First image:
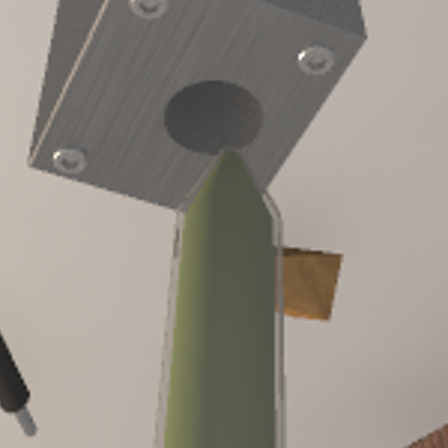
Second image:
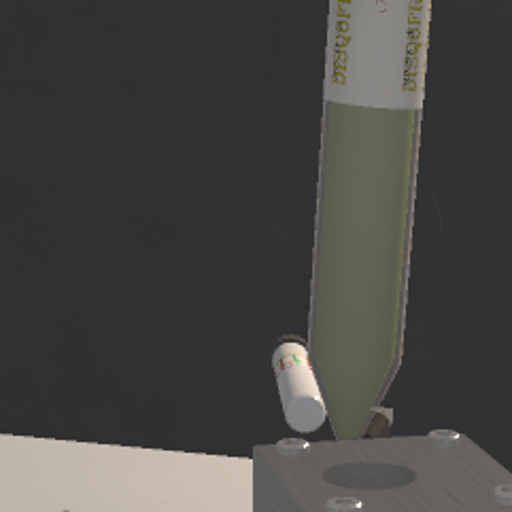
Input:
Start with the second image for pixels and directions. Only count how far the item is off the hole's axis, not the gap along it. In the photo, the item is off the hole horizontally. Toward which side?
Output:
The left side

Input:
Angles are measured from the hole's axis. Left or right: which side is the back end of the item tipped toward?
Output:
Right

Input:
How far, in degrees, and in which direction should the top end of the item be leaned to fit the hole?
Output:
4° to the left

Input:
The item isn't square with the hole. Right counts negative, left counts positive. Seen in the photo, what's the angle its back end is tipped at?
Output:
-4°
